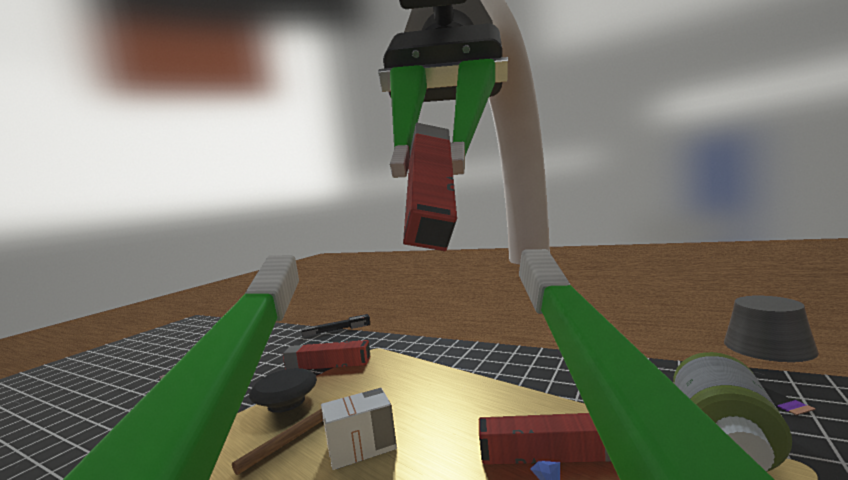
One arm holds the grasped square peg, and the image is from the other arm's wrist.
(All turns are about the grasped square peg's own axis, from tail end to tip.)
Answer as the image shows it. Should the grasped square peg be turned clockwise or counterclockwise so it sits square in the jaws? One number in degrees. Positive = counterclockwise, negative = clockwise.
+18.7
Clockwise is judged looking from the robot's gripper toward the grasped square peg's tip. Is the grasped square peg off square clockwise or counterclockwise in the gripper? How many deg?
18.7° counterclockwise
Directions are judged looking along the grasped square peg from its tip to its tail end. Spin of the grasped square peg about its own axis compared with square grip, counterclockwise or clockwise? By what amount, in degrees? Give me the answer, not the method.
18.7° clockwise
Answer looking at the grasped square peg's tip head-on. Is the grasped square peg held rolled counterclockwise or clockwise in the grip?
Clockwise
